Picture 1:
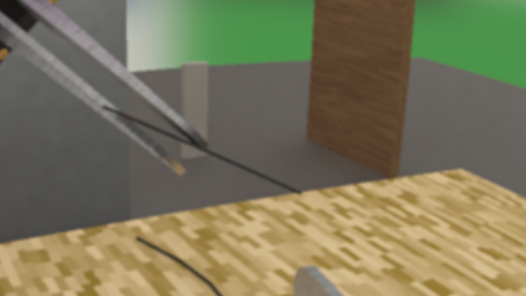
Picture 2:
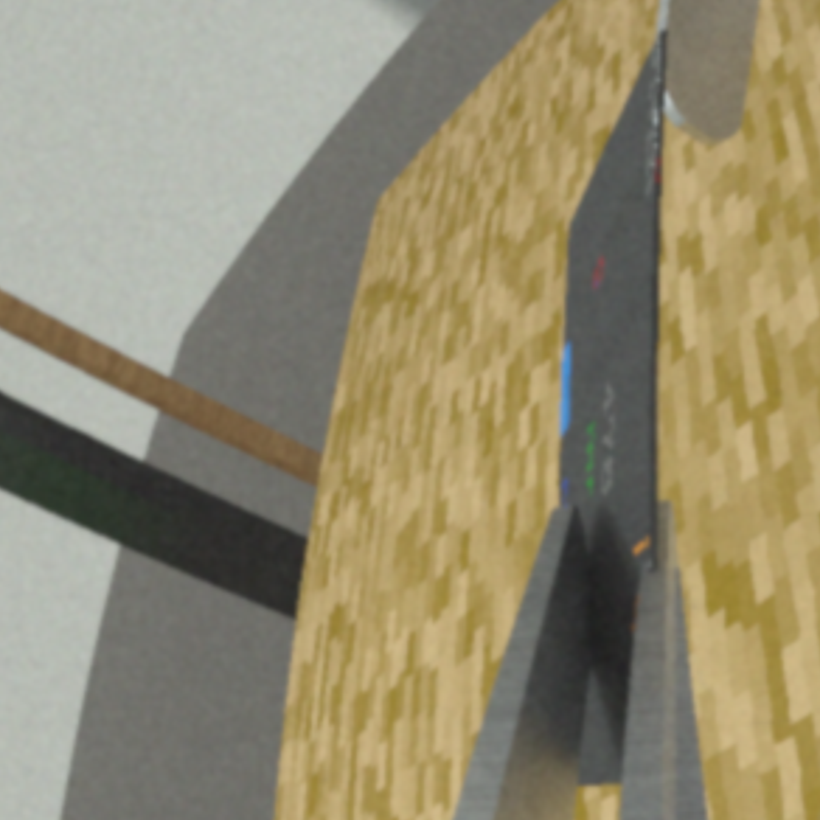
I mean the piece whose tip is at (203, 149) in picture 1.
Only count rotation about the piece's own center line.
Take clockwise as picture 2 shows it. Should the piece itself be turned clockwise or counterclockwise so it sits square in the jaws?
counterclockwise

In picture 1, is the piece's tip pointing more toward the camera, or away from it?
toward
